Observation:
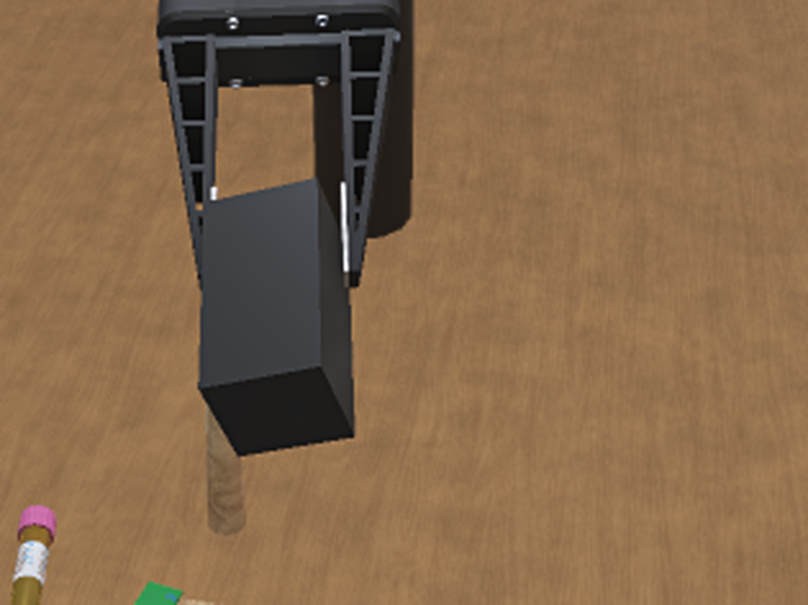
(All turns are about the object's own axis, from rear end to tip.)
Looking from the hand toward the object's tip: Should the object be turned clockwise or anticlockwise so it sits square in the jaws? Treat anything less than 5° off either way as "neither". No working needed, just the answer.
anticlockwise

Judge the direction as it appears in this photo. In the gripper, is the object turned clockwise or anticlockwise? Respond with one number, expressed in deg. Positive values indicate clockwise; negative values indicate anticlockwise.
-16

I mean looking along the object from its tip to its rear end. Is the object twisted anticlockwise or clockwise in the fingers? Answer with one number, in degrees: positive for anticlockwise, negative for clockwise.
16

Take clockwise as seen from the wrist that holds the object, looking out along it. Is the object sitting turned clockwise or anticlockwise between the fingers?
clockwise

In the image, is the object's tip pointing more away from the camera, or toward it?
toward
